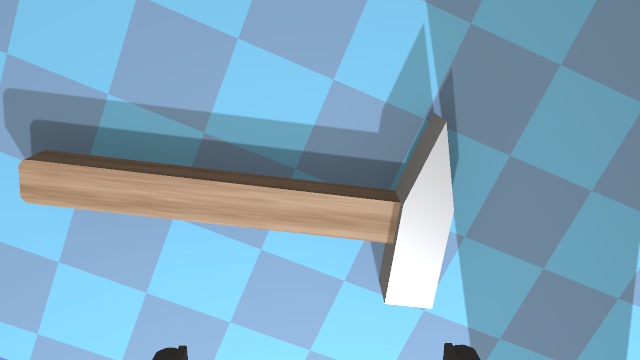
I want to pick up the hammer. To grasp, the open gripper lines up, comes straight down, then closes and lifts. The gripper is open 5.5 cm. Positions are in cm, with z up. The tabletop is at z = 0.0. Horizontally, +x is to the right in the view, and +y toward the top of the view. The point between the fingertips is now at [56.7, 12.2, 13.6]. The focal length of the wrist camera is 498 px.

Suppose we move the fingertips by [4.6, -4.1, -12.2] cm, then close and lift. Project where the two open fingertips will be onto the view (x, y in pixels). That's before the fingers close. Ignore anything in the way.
[354, 265] and [469, 264]

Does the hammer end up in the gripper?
Yes.

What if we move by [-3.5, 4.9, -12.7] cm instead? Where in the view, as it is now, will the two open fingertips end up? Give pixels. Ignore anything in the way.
[167, 70] and [296, 70]

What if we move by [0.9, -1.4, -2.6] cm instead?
[249, 341] and [448, 339]

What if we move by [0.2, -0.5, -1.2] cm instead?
[212, 345] and [439, 343]

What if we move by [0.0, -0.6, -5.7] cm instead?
[231, 262] and [398, 261]

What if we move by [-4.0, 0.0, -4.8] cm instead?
[95, 259] and [275, 257]
